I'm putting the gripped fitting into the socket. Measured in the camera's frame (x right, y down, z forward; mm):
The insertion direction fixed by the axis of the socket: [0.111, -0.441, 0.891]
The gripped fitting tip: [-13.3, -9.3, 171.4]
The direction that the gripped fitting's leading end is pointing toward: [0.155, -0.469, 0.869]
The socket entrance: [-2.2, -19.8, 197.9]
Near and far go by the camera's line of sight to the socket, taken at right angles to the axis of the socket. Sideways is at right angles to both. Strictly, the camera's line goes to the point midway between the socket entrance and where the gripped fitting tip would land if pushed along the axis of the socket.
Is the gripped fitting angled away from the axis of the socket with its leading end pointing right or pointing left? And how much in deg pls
Right, 2°
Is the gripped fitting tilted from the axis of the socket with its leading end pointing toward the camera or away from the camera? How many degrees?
Toward, 3°
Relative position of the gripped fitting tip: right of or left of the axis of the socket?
Left
